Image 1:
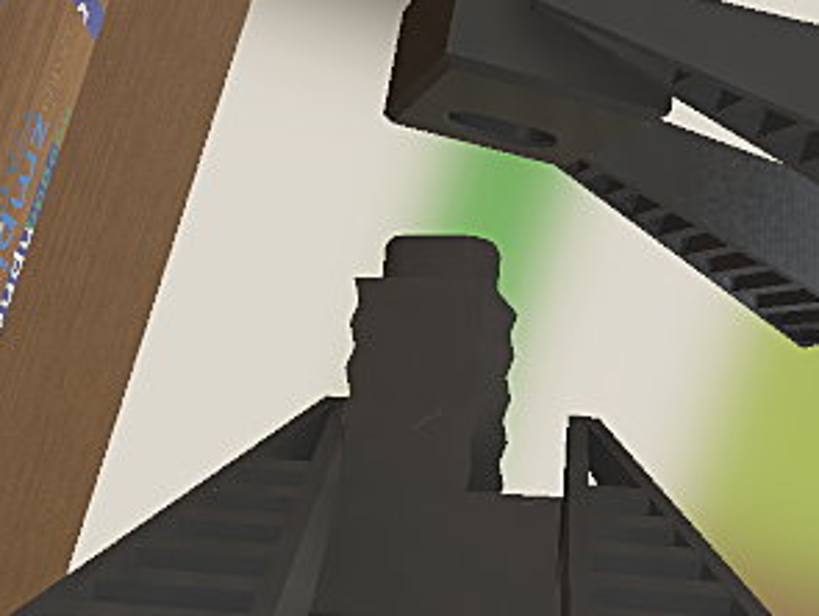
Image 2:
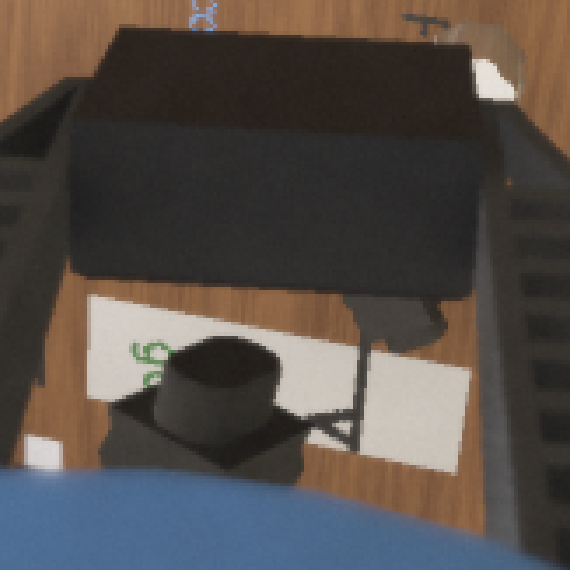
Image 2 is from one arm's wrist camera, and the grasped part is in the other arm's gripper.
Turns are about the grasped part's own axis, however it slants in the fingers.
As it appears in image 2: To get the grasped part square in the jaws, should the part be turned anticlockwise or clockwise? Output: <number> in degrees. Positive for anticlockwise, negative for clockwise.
14
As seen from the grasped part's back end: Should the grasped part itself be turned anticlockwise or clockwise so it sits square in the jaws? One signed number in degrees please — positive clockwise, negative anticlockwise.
14
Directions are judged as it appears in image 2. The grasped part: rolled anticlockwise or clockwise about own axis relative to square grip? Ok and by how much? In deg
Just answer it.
14° clockwise
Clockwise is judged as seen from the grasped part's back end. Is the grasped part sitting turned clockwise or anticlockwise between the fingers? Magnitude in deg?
14° anticlockwise
